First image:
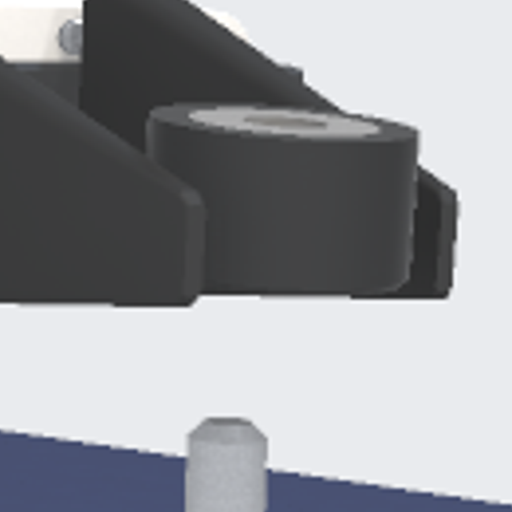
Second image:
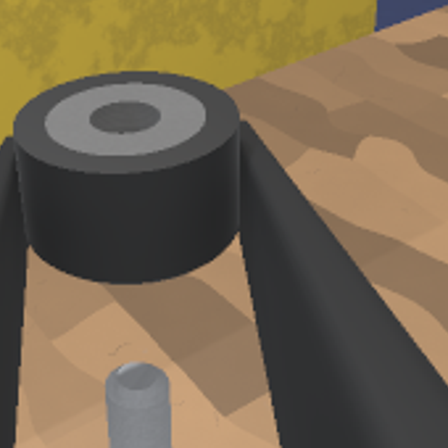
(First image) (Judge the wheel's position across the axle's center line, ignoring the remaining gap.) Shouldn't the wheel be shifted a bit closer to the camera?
No

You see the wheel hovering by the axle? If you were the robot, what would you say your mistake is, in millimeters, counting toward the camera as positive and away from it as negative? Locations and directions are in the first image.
+10 mm

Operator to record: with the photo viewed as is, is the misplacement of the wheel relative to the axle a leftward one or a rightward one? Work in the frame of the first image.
Rightward
